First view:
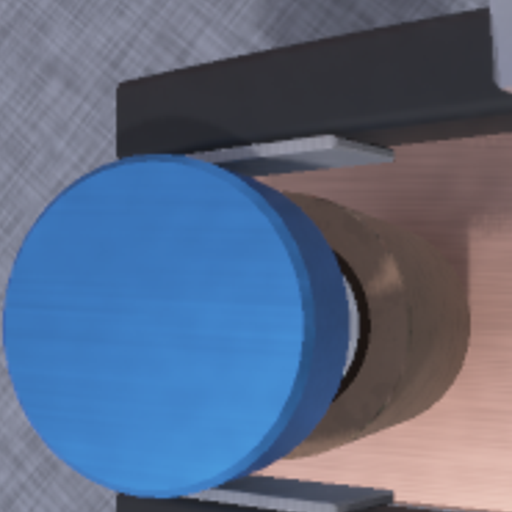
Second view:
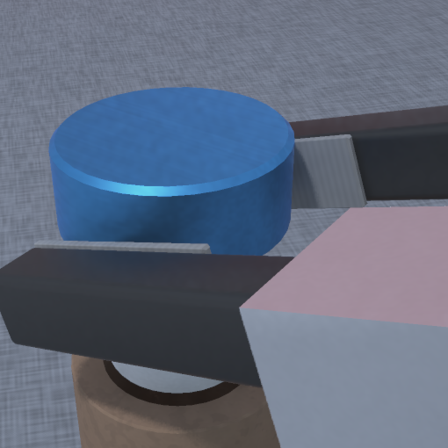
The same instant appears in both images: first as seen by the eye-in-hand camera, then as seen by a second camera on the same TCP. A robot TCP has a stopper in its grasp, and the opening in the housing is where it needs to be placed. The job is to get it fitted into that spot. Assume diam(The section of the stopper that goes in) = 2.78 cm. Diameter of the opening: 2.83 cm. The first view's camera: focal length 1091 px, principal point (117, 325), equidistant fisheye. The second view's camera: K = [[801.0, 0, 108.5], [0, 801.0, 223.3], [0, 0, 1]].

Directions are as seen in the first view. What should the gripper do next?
It's lined up and straight, so push it straight in.
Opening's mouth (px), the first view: (279, 325)
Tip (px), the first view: (274, 325)
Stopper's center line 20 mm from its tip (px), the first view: (224, 325)
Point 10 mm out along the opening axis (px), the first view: (255, 325)
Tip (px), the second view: (177, 345)
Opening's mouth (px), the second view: (177, 352)
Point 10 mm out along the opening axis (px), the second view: (176, 310)
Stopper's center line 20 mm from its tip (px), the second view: (174, 256)
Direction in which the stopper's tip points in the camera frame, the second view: [0.07, 0.85, 0.52]
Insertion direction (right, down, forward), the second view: [0.07, 0.85, 0.51]
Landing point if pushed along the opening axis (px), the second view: (177, 352)
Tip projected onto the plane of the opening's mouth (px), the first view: (279, 325)

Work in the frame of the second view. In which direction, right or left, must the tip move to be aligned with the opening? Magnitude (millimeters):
0 mm
